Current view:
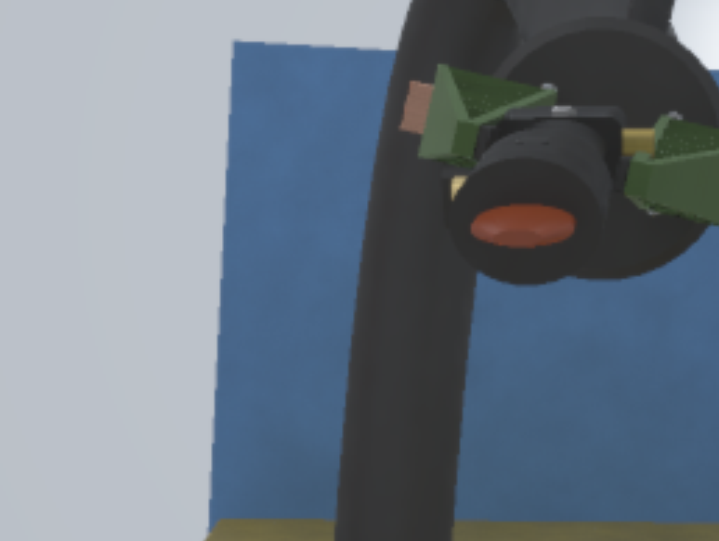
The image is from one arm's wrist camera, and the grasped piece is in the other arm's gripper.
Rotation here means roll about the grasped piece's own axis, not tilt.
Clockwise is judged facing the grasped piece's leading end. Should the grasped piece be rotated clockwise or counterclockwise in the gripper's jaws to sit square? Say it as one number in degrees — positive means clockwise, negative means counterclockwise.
13

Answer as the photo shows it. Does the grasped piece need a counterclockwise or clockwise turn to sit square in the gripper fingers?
Clockwise

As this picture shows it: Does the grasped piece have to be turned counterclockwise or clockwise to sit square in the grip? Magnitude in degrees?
13 degrees clockwise
